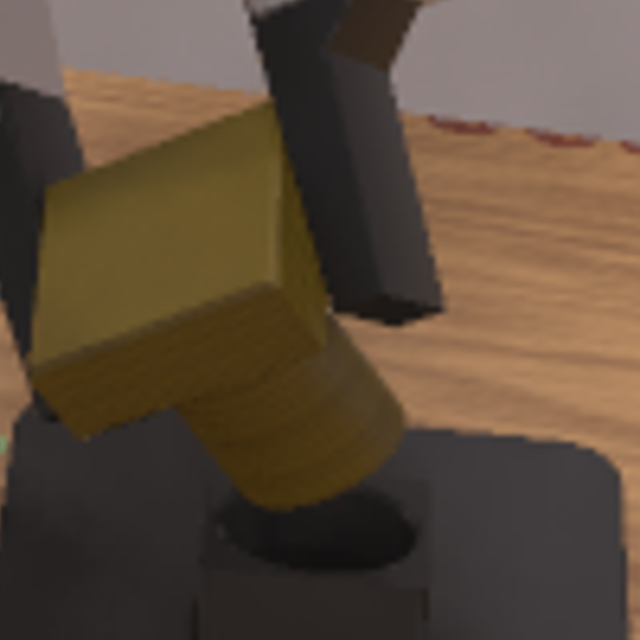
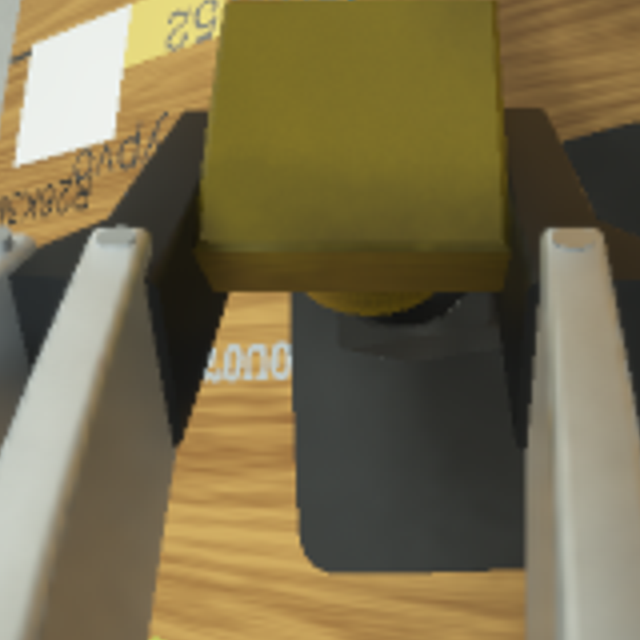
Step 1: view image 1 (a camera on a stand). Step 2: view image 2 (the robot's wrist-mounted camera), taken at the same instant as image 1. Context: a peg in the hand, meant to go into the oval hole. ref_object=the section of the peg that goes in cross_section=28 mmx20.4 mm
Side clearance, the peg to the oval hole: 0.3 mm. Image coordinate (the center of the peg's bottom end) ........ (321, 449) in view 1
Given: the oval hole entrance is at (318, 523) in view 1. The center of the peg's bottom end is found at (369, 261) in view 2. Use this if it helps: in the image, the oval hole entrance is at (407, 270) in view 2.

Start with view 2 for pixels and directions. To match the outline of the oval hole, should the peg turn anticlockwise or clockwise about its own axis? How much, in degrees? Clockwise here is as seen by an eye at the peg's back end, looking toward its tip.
anticlockwise, 1°
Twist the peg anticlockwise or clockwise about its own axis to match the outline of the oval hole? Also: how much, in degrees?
anticlockwise, 1°
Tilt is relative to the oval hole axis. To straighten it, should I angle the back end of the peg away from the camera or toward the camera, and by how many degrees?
Away from the camera, 27 degrees
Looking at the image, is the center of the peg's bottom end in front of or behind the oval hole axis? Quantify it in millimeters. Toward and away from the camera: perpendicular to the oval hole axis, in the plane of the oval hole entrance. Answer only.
in front, 1 mm
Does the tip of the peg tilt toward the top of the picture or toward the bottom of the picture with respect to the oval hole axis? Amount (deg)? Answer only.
down, 21°
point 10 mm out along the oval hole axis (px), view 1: (323, 470)
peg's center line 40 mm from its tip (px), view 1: (186, 274)
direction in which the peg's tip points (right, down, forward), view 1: [0.56, 0.66, 0.50]
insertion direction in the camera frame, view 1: [0.01, 0.83, 0.55]
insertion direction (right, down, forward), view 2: [0.54, 0.25, 0.81]
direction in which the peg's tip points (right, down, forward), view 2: [0.00, 0.46, 0.89]
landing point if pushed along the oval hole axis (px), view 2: (410, 274)
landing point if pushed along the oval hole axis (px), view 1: (314, 519)
